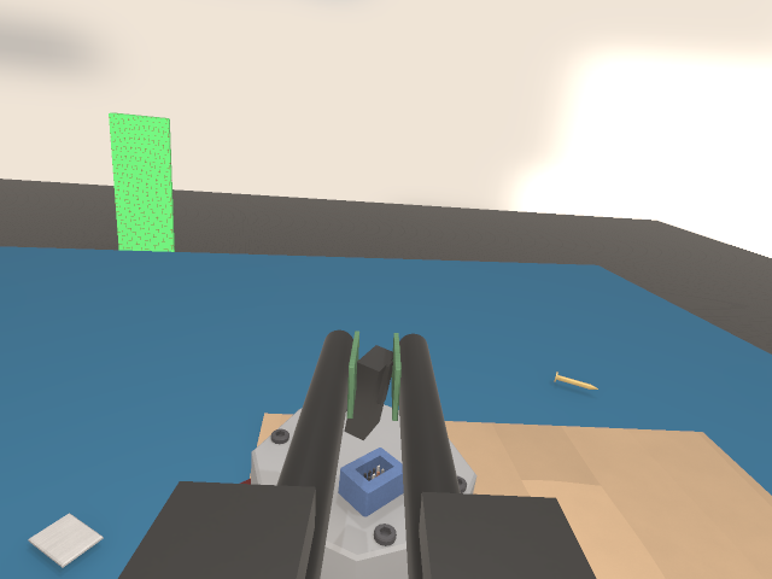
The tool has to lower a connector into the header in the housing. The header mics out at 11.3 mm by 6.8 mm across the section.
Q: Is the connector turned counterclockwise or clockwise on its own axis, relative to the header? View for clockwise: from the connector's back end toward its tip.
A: Counterclockwise

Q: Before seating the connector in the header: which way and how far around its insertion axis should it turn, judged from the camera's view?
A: clockwise 21°

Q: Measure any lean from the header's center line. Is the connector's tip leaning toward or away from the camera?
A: It's leaning away from the camera.

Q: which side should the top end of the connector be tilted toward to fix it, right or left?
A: left

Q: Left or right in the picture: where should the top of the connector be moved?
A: Left

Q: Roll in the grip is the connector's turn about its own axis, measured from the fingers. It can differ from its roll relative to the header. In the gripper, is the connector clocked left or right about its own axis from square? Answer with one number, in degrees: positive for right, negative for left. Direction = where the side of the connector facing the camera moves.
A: -25

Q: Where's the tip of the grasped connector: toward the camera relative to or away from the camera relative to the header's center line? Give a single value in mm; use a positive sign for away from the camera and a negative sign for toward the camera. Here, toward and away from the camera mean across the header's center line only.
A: -6

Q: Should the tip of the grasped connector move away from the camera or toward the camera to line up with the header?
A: Away

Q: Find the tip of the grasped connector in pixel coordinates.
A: (362, 427)

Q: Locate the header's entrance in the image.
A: (374, 467)

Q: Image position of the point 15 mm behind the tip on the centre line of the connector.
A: (371, 385)

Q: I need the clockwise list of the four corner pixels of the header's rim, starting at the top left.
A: (354, 469), (380, 455), (394, 466), (368, 481)

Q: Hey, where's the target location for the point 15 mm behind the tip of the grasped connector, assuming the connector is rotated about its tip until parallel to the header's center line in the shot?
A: (367, 384)

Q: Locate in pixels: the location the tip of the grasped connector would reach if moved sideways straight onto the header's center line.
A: (381, 417)

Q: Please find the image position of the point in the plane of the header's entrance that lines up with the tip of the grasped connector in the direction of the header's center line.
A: (356, 478)

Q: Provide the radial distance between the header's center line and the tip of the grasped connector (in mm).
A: 8

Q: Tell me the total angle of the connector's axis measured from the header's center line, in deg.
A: 5
